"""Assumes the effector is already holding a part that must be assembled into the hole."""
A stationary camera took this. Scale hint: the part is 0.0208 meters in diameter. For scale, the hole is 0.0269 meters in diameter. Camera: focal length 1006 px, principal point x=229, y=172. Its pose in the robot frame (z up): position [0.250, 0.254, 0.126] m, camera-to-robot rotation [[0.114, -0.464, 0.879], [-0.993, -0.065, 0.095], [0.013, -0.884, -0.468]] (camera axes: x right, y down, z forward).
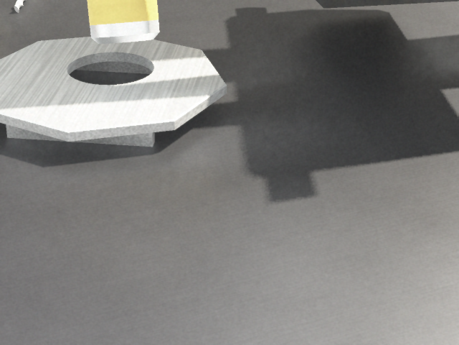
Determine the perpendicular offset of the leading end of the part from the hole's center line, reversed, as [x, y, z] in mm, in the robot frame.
[-0.1, 5.1, 0.0]
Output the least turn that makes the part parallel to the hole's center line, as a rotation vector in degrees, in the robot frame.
[7, -18, 0]
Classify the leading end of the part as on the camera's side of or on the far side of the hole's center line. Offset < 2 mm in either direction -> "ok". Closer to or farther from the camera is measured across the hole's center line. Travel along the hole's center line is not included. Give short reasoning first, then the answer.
Lower end at x=126, y=41, hole at x=110, y=67
Gap along the axis ≈ 8.9 mm
Pushed straight in, it lands at x=127, y=68
Its miss has a component of 1.2 px towards the camera
Scale that way ≈ 1.22 px/mm
Offset = 1.2 / 1.22 = 1.0 mm
Answer: ok
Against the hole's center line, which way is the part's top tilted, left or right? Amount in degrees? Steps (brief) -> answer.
Lower end at x=126, y=41
10 mm back along its center line: x=122, y=8
If it were straight, that would be at x=124, y=9
The difference has a component of 1.9 px left
At about 3.34 px/mm, that's 1.9 / 3.34 = 0.6 mm
Its top leans asin(0.6 / 10) = 3° that way, so its lower end points right
Answer: 3 deg left
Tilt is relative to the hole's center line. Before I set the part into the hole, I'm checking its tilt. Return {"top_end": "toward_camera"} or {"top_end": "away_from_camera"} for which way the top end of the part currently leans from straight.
{"top_end": "away_from_camera"}
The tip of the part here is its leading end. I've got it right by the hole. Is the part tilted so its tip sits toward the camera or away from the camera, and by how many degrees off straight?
Tip toward the camera, 19°
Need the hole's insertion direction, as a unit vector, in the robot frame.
[0.00, 0.00, -1.00]
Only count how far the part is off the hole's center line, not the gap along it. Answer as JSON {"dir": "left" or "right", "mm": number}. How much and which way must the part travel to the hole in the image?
{"dir": "left", "mm": 5.0}
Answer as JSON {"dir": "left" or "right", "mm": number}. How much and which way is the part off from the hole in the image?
{"dir": "right", "mm": 5.0}
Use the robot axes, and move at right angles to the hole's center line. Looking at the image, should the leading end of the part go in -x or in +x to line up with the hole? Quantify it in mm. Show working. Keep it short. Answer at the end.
Move right ≈ -5.0 mm, along [0.22, -0.97, 0.00]
Move away from the camera ≈ 1.0 mm, along [0.97, 0.22, 0.00]
x: -5.0 × 0.22 + 1.0 × 0.97 = -0.1 mm
Answer: 0.1 mm -x
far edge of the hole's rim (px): x=110, y=52
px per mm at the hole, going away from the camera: 1.2
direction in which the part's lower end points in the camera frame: [0.08, 0.98, 0.16]
